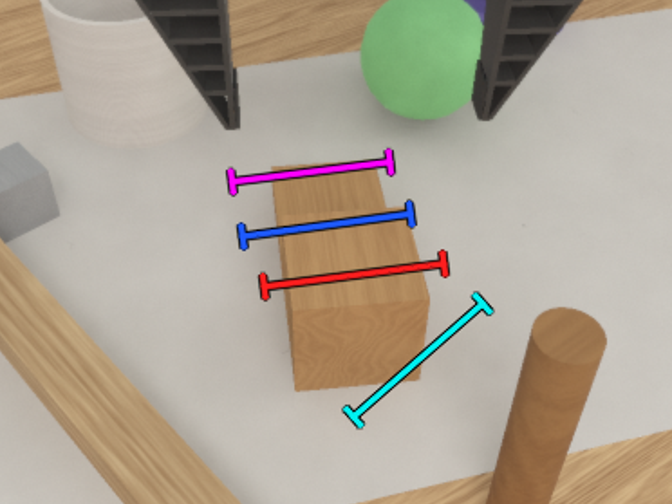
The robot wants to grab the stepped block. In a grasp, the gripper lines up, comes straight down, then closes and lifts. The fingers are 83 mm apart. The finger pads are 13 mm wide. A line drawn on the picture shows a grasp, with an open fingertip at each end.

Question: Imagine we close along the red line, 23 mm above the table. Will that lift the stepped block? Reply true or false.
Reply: true
